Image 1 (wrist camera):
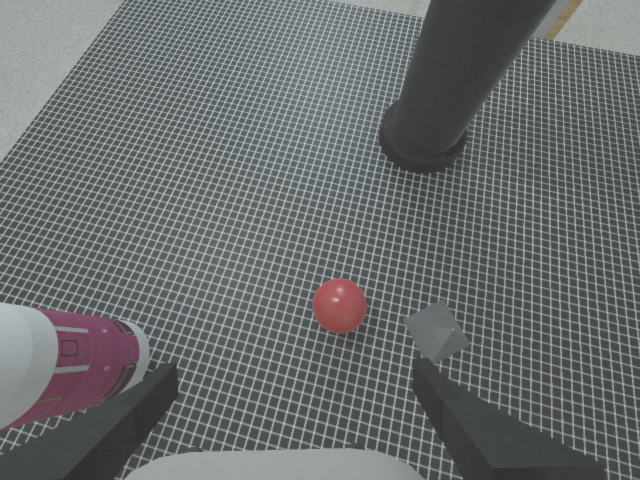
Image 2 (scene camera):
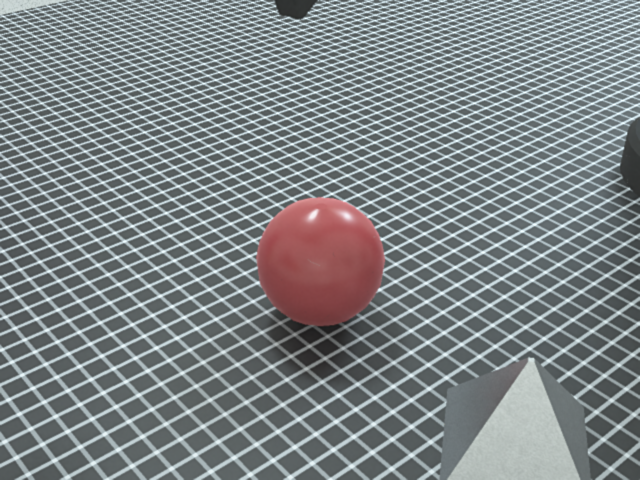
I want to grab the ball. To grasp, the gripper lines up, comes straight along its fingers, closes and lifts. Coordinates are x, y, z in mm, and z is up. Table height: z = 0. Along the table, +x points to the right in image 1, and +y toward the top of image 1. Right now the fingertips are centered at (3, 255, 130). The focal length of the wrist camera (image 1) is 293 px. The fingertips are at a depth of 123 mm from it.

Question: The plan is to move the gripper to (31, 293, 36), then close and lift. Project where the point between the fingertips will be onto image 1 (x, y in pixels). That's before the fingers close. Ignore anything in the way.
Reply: (342, 310)

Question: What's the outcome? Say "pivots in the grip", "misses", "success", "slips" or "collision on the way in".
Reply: slips

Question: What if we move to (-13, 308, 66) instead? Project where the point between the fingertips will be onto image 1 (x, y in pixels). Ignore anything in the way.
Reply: (282, 284)

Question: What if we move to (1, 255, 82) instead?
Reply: (299, 369)

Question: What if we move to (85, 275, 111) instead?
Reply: (462, 330)

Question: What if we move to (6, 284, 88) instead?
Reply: (308, 316)
